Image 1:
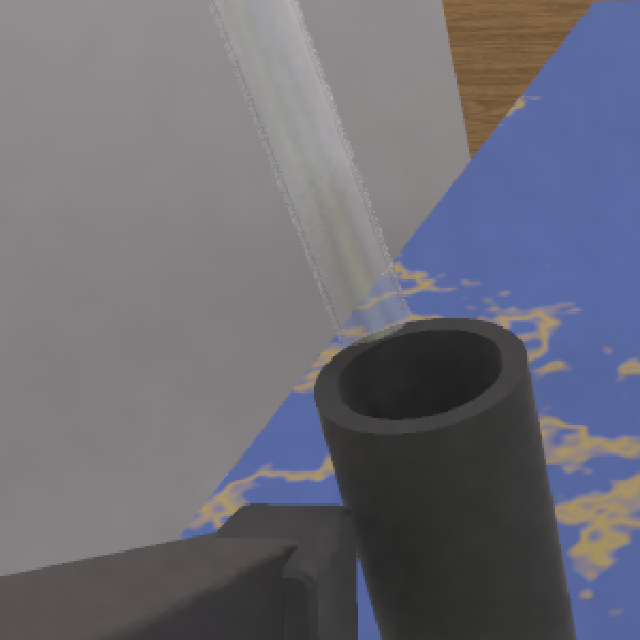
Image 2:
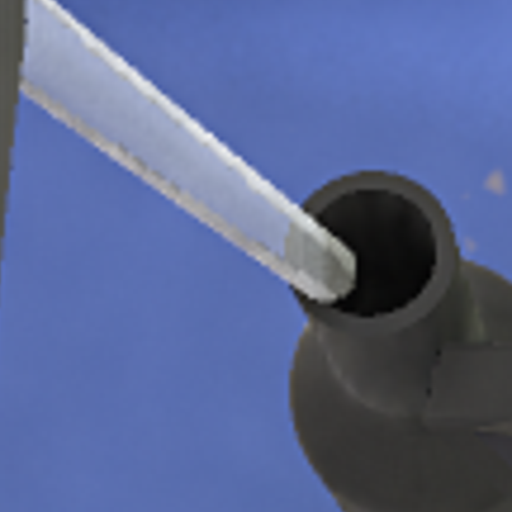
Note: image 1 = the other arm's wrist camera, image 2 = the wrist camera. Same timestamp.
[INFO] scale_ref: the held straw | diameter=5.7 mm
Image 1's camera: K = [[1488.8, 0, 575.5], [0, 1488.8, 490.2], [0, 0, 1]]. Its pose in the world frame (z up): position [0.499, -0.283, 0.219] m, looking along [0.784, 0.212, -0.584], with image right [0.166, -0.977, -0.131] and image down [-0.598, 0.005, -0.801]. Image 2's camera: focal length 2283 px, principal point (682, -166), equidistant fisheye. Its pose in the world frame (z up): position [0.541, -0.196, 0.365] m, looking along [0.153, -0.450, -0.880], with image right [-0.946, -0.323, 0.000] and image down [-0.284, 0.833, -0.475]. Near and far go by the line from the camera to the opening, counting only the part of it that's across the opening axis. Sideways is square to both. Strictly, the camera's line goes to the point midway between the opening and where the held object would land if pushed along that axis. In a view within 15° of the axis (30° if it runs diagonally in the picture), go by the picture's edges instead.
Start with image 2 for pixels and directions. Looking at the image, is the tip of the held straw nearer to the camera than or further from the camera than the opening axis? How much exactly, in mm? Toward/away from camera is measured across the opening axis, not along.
0.9 mm nearer

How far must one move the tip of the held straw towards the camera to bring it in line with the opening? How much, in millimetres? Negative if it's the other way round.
-0.9

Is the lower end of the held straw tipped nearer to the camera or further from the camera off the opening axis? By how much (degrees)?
4 degrees further

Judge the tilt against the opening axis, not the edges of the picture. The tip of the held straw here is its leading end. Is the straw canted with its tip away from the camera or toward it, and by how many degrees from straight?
Tip away from the camera, 4°
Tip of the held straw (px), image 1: (374, 325)
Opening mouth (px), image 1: (420, 372)
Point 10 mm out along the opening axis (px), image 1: (393, 252)
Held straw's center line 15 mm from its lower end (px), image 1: (304, 137)
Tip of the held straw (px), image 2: (326, 270)
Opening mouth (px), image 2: (369, 252)
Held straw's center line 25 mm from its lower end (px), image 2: (251, 213)
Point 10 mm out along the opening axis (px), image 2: (355, 217)
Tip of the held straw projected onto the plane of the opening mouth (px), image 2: (330, 279)
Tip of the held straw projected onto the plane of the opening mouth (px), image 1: (381, 356)

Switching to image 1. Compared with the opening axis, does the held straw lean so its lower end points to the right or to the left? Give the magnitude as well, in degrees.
7 degrees right

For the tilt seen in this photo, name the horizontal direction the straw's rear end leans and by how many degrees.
Left, 7°
